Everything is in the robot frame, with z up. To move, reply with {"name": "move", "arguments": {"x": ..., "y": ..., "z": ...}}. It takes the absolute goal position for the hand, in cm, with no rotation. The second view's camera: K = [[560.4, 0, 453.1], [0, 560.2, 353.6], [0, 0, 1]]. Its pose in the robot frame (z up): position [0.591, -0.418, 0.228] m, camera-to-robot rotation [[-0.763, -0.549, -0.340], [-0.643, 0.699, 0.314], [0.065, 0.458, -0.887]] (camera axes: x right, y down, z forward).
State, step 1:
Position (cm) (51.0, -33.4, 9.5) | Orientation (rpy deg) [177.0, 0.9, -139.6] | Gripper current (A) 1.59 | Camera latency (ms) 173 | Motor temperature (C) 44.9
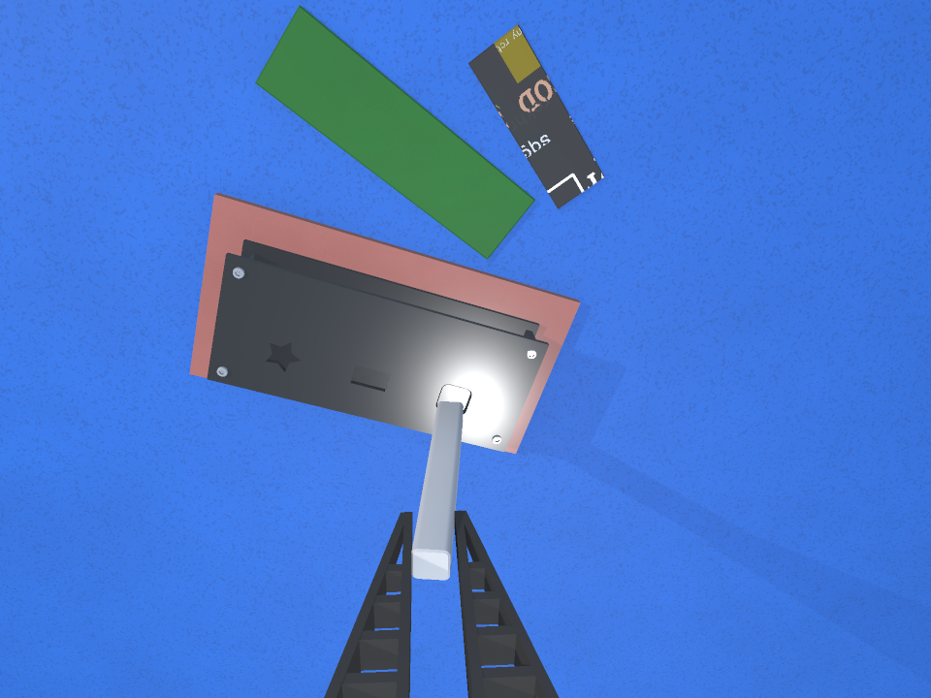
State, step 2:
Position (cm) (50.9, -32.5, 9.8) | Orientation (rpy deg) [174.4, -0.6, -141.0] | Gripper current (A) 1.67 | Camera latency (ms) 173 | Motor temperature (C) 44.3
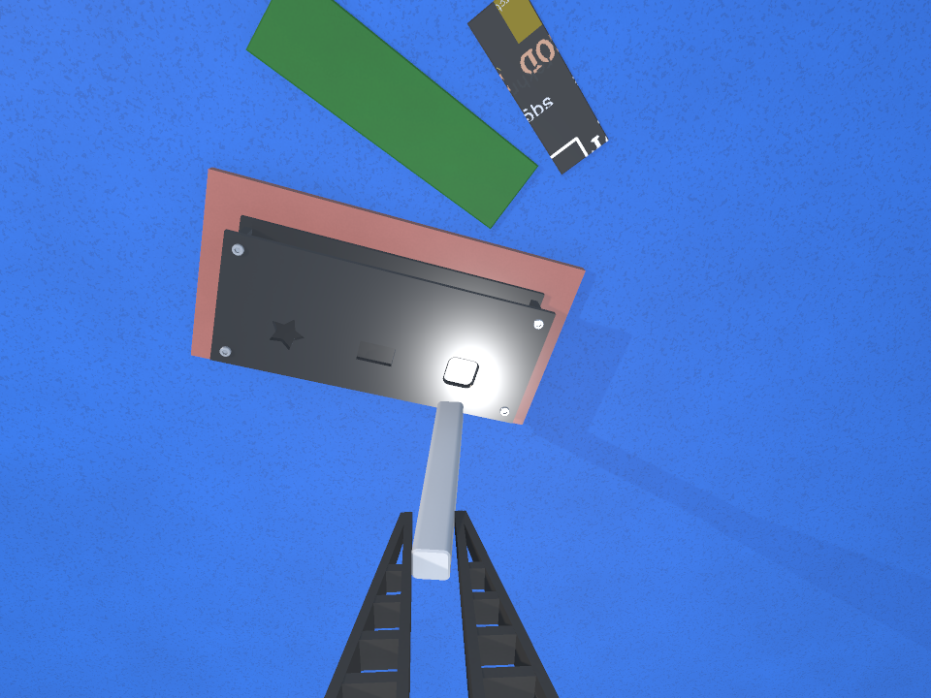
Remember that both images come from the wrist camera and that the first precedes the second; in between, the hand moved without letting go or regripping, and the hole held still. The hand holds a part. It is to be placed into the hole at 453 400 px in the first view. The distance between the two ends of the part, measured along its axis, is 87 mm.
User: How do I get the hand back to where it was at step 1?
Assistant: {"name": "move", "arguments": {"x": 51.0, "y": -33.4, "z": 9.5}}
